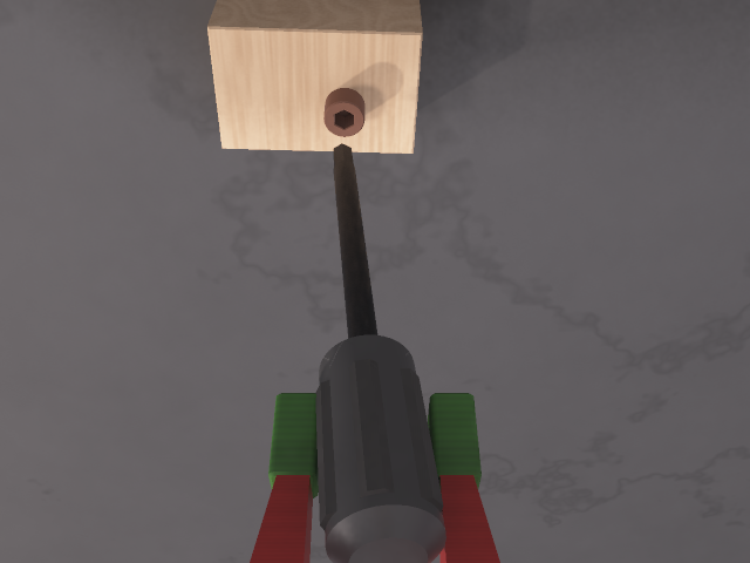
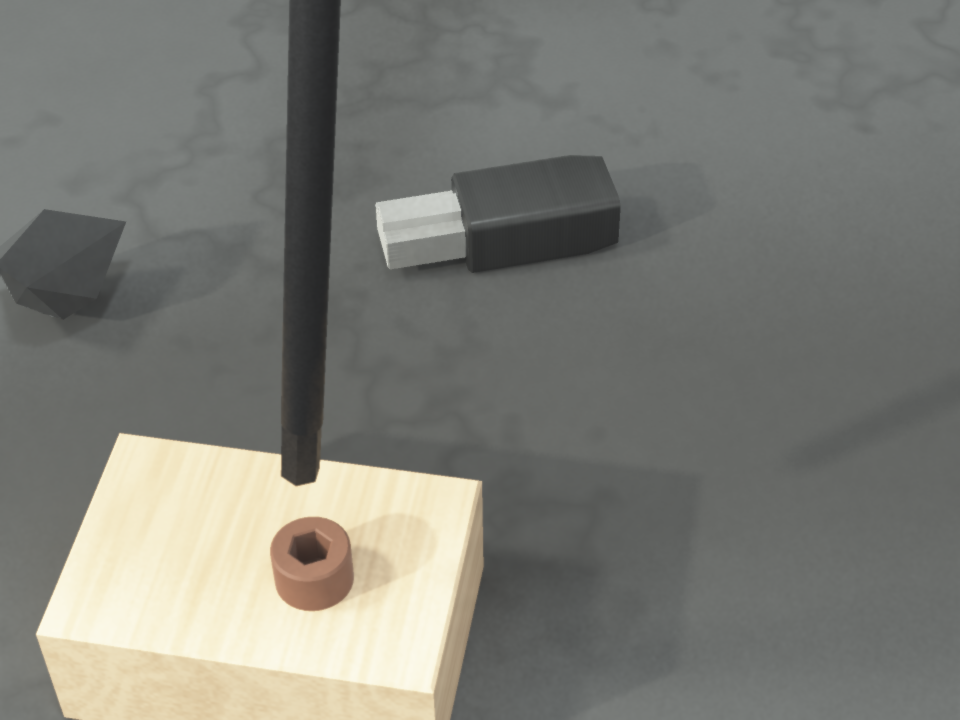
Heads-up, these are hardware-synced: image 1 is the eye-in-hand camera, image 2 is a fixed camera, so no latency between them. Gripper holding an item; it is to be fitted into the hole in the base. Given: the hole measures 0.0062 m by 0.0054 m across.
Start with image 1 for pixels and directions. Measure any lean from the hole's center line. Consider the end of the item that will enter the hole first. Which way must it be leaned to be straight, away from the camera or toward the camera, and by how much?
Toward the camera, 6°
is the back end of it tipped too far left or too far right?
right
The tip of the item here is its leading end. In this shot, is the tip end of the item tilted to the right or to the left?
It's tilted to the left.
